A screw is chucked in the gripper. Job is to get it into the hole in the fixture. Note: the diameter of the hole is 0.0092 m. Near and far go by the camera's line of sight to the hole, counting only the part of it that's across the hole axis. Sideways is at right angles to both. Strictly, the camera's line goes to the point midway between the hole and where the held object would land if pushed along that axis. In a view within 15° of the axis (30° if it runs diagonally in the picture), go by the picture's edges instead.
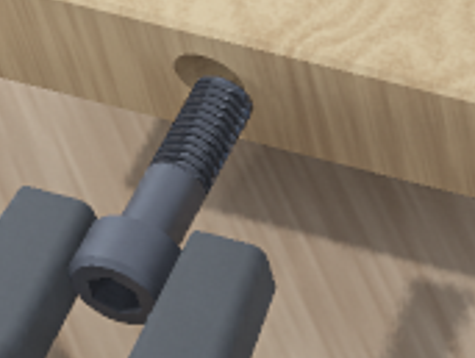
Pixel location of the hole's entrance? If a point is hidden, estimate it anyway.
(208,77)
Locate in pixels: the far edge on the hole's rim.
(200,94)
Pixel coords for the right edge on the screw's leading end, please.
(253,111)
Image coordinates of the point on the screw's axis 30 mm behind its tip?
(120,284)
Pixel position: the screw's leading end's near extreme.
(233,80)
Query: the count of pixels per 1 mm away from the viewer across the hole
4.0
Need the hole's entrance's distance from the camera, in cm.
41.2 cm
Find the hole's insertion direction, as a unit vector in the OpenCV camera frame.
[0.30, -0.80, 0.52]
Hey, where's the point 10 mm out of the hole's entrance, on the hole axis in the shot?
(176,142)
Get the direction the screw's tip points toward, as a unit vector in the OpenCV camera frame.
[0.30, -0.75, 0.59]
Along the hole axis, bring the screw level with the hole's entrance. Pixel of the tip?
(232,81)
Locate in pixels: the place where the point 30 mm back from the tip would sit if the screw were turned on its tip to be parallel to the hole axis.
(123,295)
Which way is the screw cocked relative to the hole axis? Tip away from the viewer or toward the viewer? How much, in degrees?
away, 4 deg
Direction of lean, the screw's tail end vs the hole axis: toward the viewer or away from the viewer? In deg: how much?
toward, 4 deg
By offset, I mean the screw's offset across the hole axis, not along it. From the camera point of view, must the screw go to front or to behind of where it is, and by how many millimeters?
To behind, 1.7 mm
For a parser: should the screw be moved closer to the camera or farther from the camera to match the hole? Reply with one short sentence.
It should be moved farther from the camera.
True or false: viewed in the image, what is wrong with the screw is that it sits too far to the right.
True
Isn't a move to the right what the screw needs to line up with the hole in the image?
No
